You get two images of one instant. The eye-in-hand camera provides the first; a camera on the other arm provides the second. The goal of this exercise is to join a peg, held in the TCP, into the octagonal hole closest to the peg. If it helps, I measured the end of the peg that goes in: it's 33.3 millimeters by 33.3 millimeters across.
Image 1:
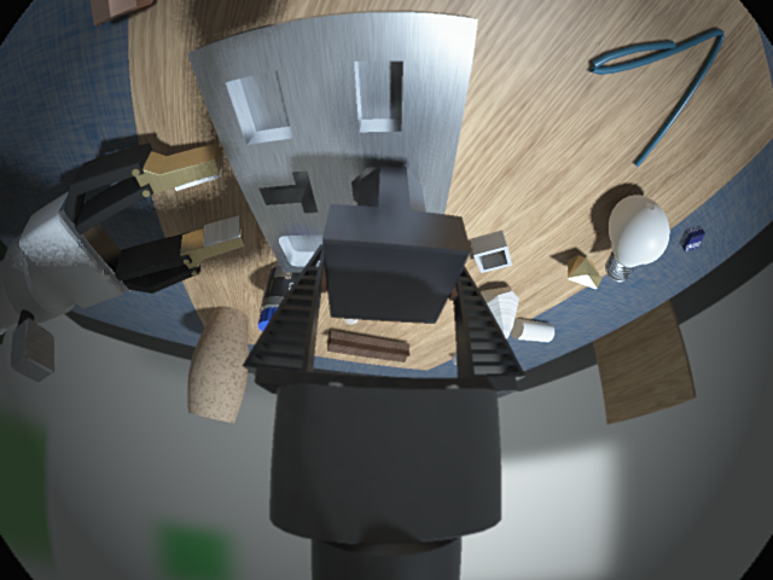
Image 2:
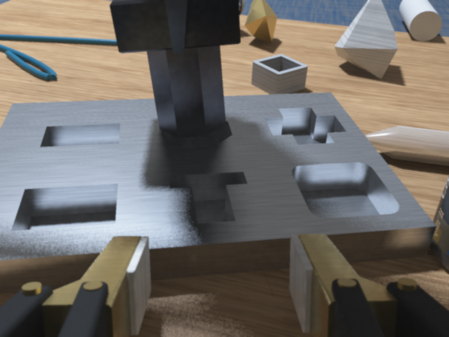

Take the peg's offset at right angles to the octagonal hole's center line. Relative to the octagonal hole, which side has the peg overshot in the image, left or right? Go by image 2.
Left
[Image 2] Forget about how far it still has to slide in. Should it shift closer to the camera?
Yes
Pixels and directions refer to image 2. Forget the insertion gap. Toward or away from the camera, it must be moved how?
Toward the camera
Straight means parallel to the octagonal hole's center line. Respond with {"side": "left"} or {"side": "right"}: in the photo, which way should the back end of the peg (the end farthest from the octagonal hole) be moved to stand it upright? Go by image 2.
{"side": "right"}
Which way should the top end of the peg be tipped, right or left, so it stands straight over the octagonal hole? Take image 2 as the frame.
It should be tipped right.
